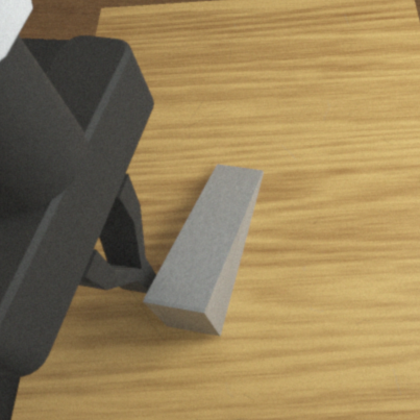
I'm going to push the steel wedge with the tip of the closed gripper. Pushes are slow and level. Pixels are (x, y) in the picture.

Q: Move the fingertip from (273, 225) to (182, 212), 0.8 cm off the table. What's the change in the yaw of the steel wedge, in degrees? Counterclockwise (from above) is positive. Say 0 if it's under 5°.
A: 49
